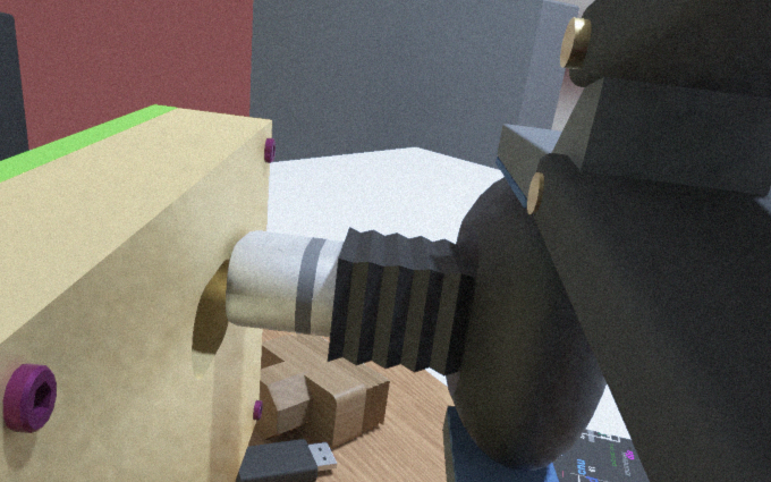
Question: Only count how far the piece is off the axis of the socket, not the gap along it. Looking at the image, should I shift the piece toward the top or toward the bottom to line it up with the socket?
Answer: Shift it toward the bottom of the image.
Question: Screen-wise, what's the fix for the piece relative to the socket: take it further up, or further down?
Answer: Take it further down on the screen.
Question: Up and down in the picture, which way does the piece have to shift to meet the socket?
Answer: Down
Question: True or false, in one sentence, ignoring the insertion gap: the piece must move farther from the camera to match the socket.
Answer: False, it must not move farther from the camera.
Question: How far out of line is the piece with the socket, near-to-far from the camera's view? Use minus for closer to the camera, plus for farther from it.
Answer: +13.7 mm
